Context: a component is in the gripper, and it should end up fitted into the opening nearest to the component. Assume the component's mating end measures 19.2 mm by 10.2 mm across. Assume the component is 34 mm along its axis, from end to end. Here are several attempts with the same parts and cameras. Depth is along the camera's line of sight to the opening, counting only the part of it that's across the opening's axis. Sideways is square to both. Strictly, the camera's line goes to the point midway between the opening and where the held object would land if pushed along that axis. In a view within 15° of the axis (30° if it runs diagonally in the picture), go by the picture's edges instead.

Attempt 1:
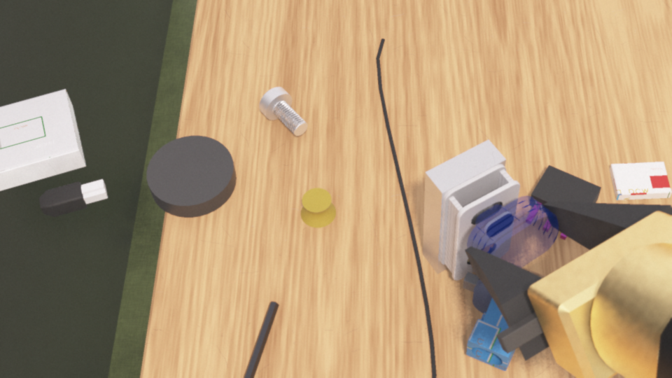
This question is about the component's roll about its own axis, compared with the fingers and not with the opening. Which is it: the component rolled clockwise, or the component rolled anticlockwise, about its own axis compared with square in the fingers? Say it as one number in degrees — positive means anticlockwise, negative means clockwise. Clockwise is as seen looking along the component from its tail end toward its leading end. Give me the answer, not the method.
0.6

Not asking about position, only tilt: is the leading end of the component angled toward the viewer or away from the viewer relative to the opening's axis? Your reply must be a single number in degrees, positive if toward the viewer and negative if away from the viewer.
-15.9

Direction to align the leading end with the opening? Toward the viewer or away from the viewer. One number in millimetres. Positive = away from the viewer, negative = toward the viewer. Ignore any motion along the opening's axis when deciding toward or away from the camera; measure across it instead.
-0.3
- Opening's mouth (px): x=486, y=213
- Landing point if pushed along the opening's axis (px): x=486, y=213

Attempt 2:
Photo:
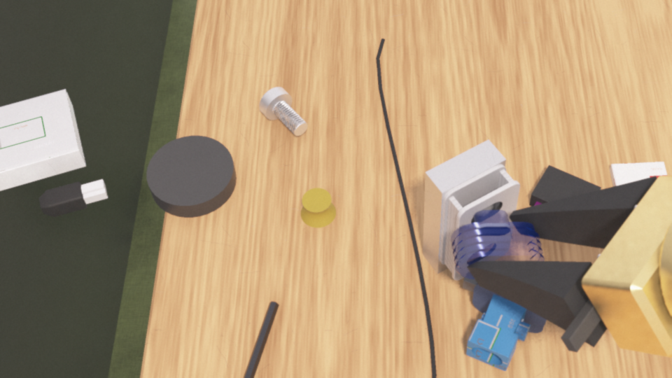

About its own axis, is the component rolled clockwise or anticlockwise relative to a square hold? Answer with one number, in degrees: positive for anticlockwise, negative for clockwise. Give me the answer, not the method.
-6.2

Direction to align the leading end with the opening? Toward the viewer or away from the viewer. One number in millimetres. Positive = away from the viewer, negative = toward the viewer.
6.0
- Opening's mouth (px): x=486, y=213
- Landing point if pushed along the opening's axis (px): x=485, y=208

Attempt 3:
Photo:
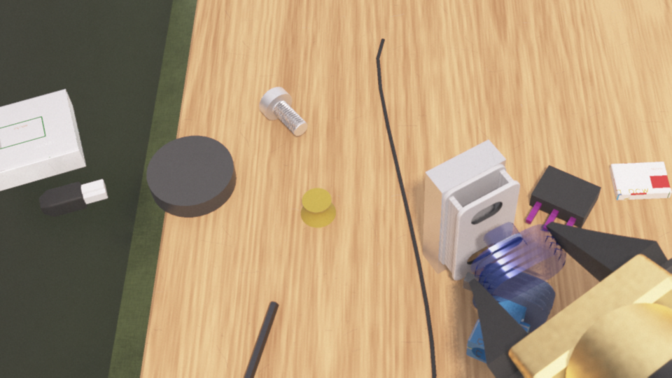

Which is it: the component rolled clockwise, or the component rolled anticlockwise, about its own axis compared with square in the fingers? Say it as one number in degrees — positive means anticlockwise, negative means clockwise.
-7.2

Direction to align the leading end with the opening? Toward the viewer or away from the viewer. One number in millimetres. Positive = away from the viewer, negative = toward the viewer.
4.5
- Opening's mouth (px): x=486, y=213
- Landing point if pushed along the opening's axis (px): x=482, y=212

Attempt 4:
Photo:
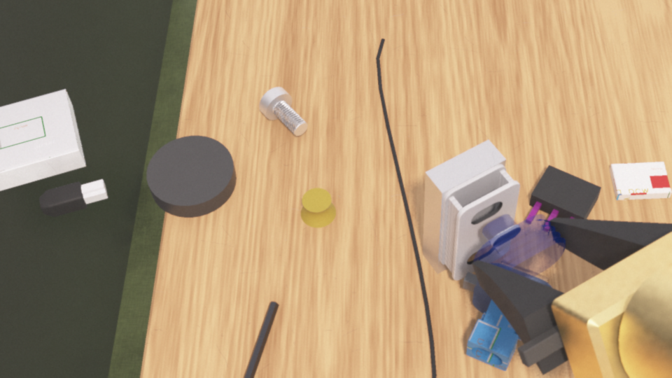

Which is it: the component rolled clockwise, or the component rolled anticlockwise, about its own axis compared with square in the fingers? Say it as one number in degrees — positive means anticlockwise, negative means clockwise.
0.0

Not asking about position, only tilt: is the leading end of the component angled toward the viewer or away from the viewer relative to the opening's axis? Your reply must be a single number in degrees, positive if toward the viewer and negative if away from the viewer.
0.0

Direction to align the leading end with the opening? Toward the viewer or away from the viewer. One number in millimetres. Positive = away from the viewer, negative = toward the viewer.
0.0
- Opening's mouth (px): x=486, y=213
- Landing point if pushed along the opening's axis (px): x=486, y=213

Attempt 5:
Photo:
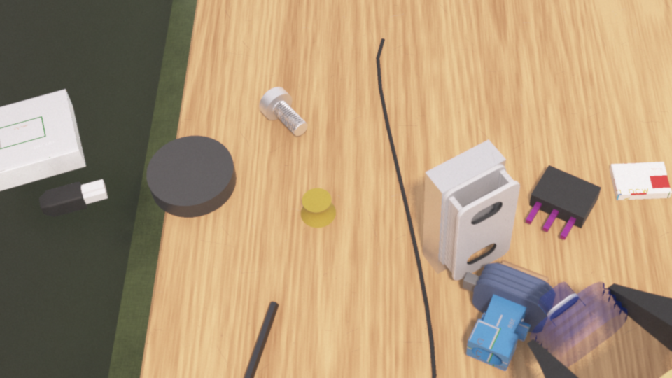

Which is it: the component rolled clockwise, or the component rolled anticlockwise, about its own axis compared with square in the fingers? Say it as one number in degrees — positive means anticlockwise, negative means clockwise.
6.2

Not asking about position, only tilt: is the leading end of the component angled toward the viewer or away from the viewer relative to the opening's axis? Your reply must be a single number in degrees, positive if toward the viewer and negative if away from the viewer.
0.0

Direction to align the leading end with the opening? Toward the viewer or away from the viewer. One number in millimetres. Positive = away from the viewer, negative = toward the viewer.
1.7
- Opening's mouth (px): x=486, y=213
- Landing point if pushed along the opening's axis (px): x=485, y=212

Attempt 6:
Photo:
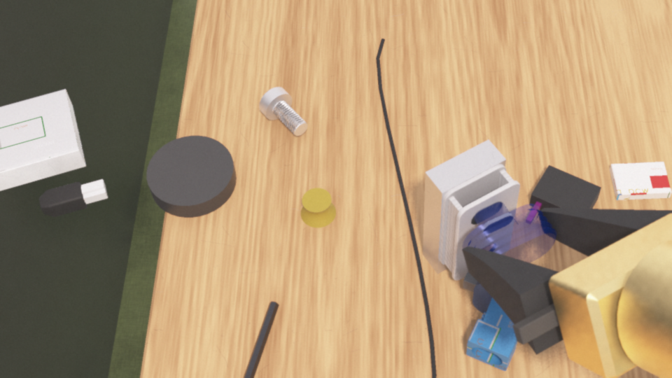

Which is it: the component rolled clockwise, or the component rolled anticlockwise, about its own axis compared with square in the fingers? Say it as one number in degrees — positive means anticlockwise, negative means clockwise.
6.2

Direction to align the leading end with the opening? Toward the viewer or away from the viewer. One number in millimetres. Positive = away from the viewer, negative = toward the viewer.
3.4
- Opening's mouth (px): x=486, y=213
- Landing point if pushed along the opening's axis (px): x=487, y=209

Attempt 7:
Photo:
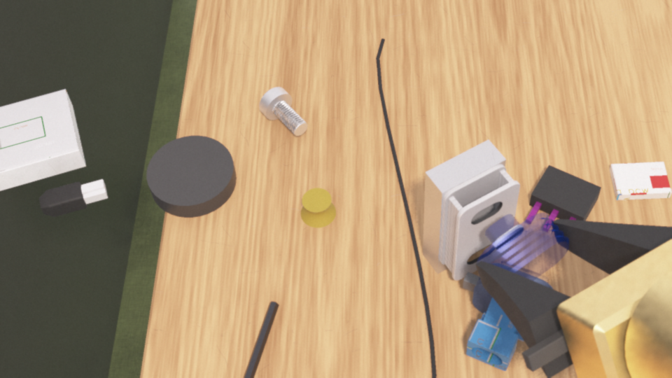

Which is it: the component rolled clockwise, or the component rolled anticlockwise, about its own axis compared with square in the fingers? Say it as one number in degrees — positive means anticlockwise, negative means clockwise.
16.0

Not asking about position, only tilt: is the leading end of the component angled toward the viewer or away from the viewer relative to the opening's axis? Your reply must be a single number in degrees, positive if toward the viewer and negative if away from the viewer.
0.0

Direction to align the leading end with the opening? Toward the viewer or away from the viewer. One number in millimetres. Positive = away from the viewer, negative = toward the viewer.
2.2
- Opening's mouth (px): x=486, y=213
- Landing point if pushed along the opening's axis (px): x=487, y=210
